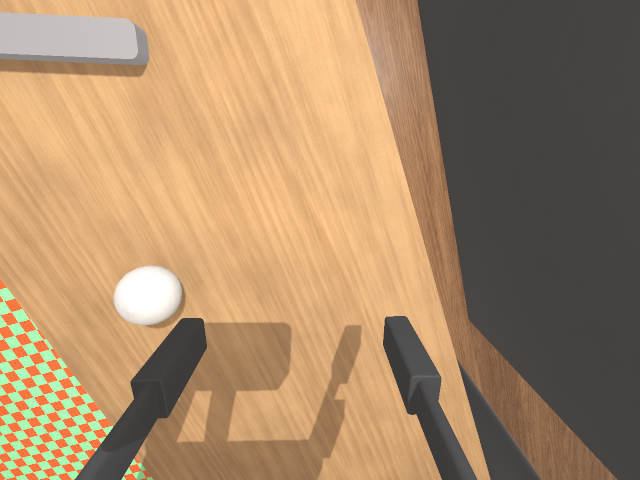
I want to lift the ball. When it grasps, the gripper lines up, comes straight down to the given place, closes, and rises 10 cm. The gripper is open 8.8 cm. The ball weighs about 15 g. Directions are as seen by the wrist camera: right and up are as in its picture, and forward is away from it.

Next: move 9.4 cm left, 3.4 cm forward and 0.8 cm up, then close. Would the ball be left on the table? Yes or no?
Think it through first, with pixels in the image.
Open fingertips: (73, 301) and (218, 300)
Their height above the table: 2.1 cm
Way in: clear.
The fingers overlap it by 1.5 cm from their tips.
Width at the pads: 3.4 cm
Once gripped, the pads press on it about 10° from head-on.
Weight: about 15 g
Center of mass: (149, 294), 0.2 cm horizontally from the middle of where it's gripped
The pads can hold that.
Answer: No
